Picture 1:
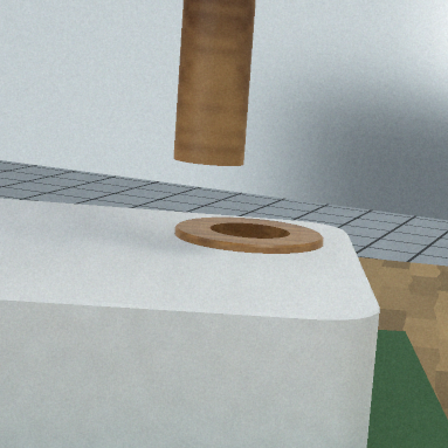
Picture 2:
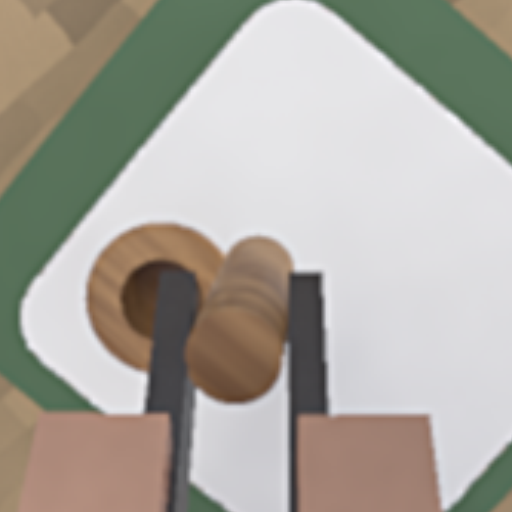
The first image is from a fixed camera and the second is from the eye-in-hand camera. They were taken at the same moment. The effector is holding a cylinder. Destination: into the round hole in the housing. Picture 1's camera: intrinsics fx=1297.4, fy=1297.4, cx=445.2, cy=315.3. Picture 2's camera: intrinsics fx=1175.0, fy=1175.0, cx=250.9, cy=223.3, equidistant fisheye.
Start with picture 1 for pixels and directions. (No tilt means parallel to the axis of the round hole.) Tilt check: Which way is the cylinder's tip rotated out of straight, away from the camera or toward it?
The tip is rotated 1.8° toward the camera.
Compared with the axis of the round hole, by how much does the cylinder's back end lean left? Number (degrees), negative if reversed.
-0.4
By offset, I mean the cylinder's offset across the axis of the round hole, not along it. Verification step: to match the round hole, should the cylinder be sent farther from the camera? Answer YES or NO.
YES
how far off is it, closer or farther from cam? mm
closer, 18.2 mm
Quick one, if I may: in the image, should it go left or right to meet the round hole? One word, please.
right
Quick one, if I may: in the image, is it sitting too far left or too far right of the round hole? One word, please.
left
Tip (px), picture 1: (208, 161)
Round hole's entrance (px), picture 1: (250, 230)
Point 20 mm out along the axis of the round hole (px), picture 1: (257, 127)
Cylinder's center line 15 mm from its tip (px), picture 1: (214, 75)
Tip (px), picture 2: (258, 271)
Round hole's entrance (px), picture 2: (161, 300)
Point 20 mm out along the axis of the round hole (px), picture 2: (148, 326)
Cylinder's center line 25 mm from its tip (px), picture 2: (248, 306)
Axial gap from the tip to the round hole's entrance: 15.1 mm
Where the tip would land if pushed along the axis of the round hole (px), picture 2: (261, 255)
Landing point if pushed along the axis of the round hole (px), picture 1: (203, 245)
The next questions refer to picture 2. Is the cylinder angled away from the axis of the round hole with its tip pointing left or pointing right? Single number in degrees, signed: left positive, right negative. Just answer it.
-1.4
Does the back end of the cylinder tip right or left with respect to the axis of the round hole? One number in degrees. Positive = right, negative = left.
-1.4
